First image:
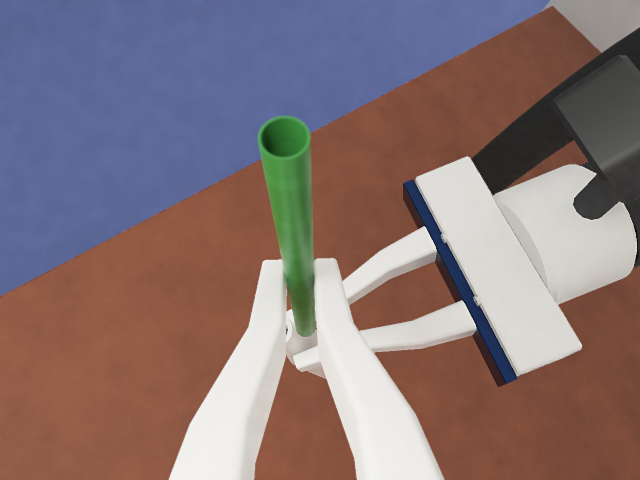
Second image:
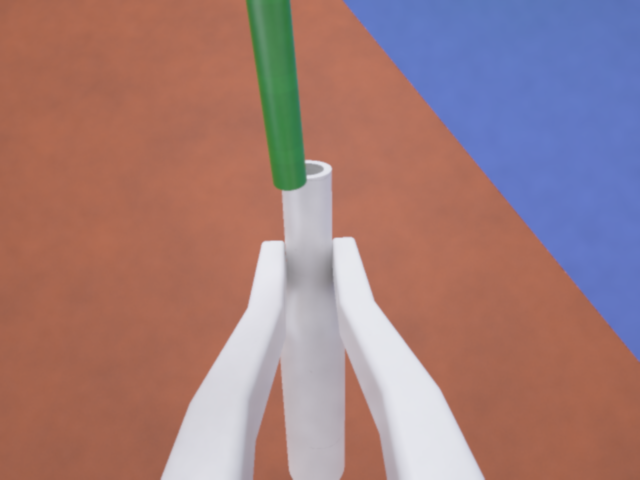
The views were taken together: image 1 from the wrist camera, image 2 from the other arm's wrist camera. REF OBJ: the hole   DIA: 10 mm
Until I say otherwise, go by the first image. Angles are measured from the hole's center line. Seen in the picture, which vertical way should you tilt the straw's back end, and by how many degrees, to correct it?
Down, 2°

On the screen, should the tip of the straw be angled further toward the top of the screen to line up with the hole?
Yes

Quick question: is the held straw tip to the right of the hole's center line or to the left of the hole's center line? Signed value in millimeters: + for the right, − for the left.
14

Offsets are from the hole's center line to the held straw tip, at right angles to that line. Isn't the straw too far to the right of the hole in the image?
Yes

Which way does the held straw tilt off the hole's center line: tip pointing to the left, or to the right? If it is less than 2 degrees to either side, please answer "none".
Left

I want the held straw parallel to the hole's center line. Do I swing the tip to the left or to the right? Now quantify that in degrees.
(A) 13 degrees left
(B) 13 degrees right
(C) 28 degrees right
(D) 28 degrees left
B
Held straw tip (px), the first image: [305, 327]
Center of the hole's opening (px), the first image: [276, 330]
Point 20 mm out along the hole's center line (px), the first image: [261, 321]
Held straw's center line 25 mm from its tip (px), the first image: [304, 312]
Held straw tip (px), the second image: [290, 180]
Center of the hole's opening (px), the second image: [306, 169]
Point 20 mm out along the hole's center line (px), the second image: [303, 95]
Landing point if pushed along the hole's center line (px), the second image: [290, 187]
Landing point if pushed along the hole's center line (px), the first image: [306, 327]
